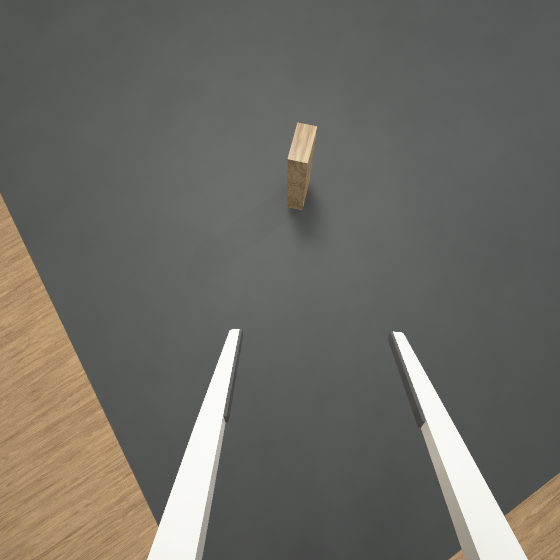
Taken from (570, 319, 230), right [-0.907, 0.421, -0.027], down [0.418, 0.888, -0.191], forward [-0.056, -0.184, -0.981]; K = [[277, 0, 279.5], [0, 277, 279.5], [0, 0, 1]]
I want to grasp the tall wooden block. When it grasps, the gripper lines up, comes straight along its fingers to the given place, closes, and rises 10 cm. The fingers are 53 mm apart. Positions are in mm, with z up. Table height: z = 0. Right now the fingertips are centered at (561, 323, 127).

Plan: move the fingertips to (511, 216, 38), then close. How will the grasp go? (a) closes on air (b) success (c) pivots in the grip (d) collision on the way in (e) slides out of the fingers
b
